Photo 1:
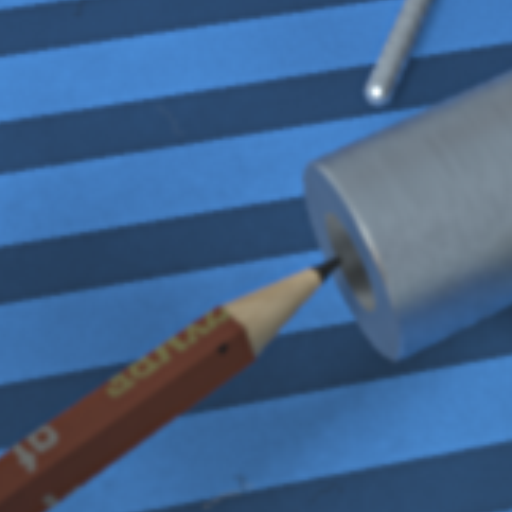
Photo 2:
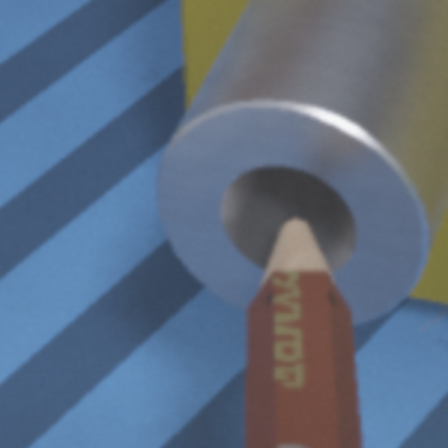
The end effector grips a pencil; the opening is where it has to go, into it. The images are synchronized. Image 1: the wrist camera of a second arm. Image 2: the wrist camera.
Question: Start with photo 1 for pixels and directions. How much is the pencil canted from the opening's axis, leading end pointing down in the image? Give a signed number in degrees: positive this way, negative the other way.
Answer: -8.9

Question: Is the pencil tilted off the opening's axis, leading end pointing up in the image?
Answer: Yes

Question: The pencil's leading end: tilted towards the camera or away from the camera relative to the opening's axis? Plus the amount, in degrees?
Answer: Away, 17.7 degrees

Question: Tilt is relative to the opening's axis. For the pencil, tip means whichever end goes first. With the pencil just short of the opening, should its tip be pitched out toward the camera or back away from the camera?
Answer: Out toward the camera

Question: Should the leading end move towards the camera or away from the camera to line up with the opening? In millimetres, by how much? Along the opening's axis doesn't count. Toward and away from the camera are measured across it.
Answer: Away, 3.2 mm

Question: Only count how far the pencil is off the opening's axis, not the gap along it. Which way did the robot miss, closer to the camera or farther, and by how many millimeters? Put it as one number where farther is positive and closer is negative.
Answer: -3.2 mm
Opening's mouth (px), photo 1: (349, 262)
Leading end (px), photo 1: (339, 259)
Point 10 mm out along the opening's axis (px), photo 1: (272, 299)
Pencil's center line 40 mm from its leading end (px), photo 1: (56, 460)
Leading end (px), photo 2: (294, 209)
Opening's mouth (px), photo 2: (288, 224)
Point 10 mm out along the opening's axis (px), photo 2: (255, 295)
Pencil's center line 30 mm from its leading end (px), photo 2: (302, 407)
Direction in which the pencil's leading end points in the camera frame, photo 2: [0.00, -0.60, 0.80]
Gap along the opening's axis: 1.7 mm
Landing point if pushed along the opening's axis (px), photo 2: (299, 198)
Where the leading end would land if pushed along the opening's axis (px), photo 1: (352, 253)

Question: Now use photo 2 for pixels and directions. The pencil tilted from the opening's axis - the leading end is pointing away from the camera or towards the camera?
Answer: Away

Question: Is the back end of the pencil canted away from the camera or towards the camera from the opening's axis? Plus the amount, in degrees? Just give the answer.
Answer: Towards, 15.3 degrees
